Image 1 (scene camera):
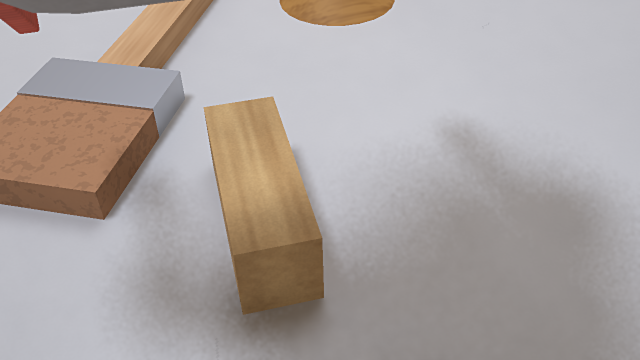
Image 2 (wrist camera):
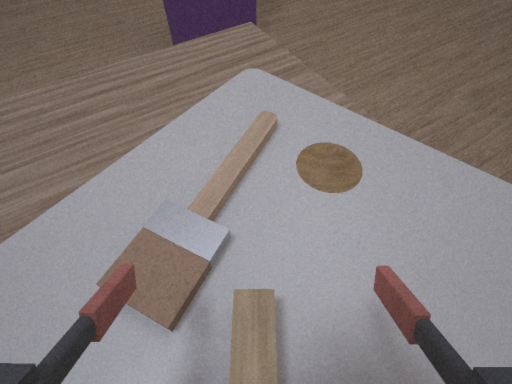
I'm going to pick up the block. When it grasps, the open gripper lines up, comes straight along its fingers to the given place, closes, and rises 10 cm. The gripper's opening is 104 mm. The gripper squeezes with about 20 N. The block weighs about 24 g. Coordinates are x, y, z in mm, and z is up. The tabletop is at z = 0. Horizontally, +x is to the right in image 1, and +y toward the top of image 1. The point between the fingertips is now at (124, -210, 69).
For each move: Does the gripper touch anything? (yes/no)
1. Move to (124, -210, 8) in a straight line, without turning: yes
